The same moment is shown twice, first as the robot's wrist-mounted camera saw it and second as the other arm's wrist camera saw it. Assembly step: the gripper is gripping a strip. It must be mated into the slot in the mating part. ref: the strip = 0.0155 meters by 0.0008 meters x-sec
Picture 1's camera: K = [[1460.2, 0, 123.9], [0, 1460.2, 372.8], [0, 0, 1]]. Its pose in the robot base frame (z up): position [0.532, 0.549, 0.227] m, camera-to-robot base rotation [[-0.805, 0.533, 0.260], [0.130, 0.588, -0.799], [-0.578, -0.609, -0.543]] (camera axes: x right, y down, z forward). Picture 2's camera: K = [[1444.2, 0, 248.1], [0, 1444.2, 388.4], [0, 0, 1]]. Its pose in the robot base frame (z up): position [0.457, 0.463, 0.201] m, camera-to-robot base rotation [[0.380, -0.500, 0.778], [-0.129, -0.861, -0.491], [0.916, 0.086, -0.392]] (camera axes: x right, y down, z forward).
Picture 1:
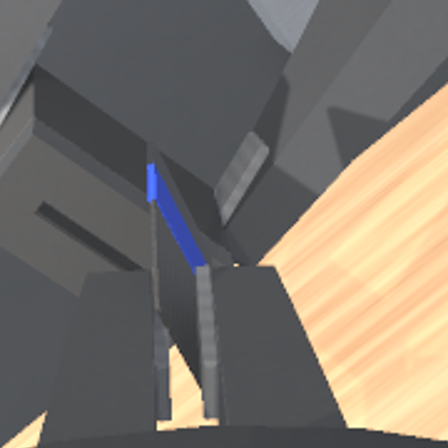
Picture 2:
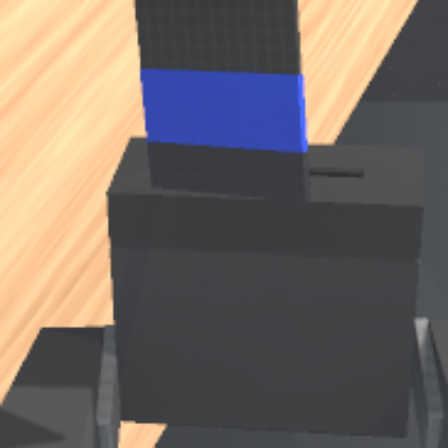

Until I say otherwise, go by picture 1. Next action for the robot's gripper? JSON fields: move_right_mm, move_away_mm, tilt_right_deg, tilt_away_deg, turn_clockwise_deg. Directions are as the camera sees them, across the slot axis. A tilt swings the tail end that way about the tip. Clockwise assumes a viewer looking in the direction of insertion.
{"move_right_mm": -8.8, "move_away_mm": 5.2, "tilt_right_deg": 4, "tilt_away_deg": -11, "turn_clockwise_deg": -28}
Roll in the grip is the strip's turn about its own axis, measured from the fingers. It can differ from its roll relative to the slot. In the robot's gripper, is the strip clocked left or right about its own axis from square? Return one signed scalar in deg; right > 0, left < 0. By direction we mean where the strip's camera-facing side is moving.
-21
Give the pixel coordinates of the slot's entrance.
[102, 248]
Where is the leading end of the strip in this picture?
[179, 200]
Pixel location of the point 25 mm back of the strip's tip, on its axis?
[189, 358]
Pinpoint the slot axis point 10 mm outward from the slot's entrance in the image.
[106, 290]
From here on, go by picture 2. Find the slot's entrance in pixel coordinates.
[269, 169]
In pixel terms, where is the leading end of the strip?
[228, 193]
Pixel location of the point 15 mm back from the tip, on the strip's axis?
[213, 6]
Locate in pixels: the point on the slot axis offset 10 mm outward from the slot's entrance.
[270, 60]
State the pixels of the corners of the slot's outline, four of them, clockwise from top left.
[180, 162], [360, 170], [360, 176], [178, 168]
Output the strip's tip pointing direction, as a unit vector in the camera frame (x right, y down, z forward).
[0.07, 0.93, 0.37]
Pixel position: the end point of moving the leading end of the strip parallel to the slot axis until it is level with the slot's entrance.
[228, 217]
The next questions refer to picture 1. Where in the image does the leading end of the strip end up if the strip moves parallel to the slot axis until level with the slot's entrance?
[178, 192]
